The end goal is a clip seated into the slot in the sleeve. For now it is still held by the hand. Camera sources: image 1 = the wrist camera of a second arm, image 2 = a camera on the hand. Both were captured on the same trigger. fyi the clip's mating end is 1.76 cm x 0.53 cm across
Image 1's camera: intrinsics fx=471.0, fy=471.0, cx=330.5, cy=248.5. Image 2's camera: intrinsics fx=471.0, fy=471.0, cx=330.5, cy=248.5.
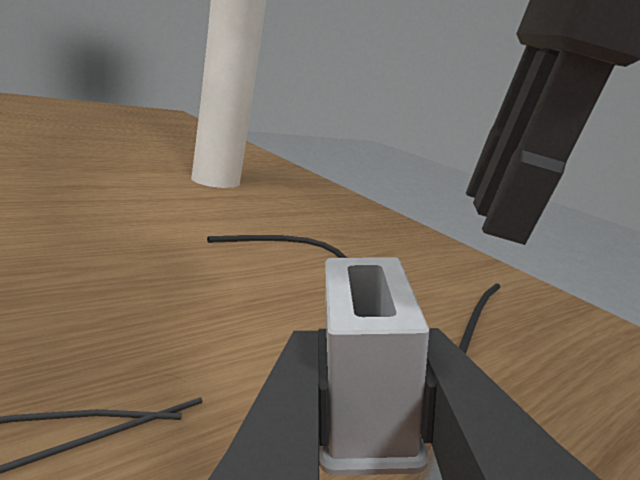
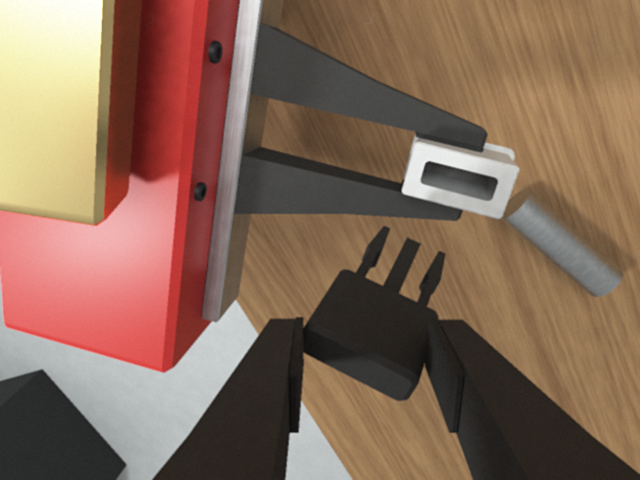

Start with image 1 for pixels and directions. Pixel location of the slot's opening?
(369, 288)
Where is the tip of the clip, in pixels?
(492, 215)
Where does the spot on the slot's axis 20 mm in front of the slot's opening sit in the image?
(373, 162)
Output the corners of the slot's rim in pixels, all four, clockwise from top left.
(346, 265), (381, 264), (398, 316), (354, 317)
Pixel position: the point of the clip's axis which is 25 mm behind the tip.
(582, 16)
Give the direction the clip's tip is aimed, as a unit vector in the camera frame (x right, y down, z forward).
[-0.25, 0.86, 0.44]
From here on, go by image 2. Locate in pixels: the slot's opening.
(458, 181)
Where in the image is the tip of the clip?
(410, 247)
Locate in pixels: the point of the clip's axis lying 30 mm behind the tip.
(371, 329)
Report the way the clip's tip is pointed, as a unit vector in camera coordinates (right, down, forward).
[0.37, -0.51, 0.77]
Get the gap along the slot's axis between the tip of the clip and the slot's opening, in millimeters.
14.0 mm
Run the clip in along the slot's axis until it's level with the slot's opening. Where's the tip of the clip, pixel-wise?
(414, 231)
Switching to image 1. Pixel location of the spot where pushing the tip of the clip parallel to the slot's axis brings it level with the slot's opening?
(480, 307)
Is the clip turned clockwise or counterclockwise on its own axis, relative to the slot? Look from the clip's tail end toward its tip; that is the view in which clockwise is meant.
clockwise
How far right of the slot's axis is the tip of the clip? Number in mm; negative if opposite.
16.8
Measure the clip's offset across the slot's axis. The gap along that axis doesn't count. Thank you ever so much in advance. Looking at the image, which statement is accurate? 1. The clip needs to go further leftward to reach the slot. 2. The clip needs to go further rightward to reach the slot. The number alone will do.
1
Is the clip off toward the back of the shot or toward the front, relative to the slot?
Toward the front
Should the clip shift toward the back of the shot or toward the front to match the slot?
Toward the back
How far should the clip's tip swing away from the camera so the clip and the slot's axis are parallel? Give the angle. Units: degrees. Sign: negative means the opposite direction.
-2
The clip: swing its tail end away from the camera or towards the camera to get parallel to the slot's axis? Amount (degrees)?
away, 2°
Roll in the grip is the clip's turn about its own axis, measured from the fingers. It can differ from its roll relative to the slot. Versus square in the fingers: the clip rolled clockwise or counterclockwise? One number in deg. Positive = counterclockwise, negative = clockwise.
-15
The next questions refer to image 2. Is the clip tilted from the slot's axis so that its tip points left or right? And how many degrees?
right, 9°
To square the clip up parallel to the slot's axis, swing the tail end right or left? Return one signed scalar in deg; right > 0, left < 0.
9
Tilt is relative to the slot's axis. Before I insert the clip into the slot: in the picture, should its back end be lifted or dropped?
Lifted
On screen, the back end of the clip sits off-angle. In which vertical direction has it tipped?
Down
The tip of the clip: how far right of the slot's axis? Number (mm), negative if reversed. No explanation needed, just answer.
-10.0
